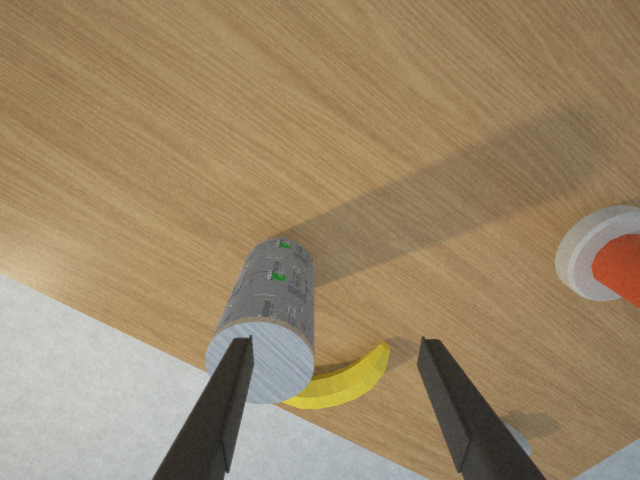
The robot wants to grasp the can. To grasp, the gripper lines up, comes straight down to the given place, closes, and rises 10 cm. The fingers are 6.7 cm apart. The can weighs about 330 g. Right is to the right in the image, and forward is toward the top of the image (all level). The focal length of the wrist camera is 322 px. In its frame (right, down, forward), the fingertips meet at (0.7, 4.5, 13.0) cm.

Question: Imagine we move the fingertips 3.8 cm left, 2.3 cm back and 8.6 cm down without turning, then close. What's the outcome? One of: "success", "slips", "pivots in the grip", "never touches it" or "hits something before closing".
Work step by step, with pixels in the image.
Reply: Open fingertips: (221, 285) and (320, 286)
Their height above the table: 8.4 cm
Way in: clear.
The fingers overlap it by 3.8 cm from their tips.
They meet a corner or a slope.
That's too steep for friction to hold.
Answer: slips

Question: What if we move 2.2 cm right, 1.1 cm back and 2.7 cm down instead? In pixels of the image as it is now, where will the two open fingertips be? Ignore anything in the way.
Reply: (309, 328) and (444, 330)

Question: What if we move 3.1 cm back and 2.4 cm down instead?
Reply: (266, 363) and (397, 364)

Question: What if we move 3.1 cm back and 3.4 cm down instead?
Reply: (269, 349) and (393, 350)

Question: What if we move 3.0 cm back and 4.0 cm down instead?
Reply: (270, 340) and (391, 341)
